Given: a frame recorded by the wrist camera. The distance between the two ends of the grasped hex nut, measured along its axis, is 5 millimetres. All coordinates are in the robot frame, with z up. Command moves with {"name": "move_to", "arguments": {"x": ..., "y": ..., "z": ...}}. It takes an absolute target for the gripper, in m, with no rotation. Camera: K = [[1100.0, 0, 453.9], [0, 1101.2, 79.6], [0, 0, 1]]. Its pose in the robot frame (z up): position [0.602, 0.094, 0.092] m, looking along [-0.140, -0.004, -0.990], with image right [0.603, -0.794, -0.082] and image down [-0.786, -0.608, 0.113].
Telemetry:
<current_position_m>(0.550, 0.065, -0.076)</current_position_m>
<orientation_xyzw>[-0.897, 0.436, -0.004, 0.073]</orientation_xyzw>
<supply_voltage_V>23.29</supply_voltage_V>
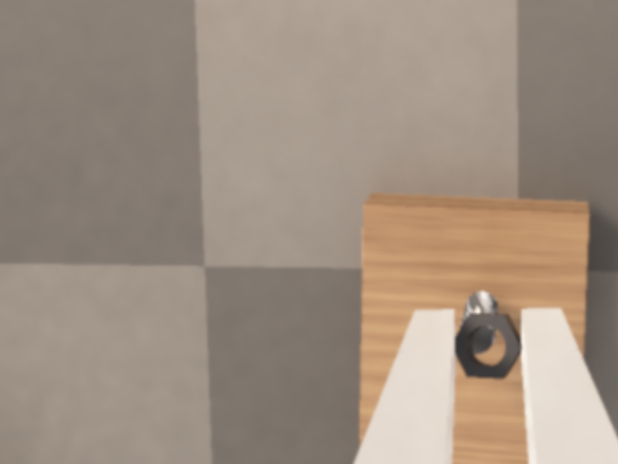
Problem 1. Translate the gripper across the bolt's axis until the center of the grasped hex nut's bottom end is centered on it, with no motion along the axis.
{"name": "move_to", "arguments": {"x": 0.548, "y": 0.067, "z": -0.076}}
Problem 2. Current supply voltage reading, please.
23.29 V
